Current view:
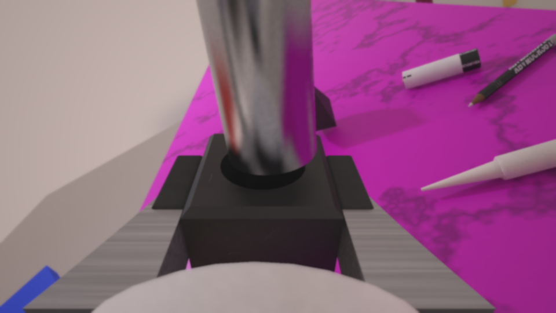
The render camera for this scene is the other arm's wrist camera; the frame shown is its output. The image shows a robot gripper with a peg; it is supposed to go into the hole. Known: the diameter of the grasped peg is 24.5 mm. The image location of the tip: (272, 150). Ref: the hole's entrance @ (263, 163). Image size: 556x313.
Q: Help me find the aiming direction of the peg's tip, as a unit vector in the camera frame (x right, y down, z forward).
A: [0.11, 0.85, 0.51]

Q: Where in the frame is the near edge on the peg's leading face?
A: (273, 174)

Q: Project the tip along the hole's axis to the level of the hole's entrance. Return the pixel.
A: (272, 169)

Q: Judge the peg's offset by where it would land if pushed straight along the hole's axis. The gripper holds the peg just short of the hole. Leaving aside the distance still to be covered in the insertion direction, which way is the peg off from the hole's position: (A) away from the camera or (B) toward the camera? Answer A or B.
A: B

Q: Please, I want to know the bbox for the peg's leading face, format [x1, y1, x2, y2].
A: [229, 131, 316, 175]

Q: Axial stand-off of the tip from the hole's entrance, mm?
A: 6.4 mm

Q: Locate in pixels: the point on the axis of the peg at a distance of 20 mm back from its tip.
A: (263, 79)

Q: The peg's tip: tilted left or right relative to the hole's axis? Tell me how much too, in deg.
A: 6° right

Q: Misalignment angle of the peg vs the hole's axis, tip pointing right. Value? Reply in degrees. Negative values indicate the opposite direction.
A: 6

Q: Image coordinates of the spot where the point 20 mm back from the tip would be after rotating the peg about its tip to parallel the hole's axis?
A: (272, 80)
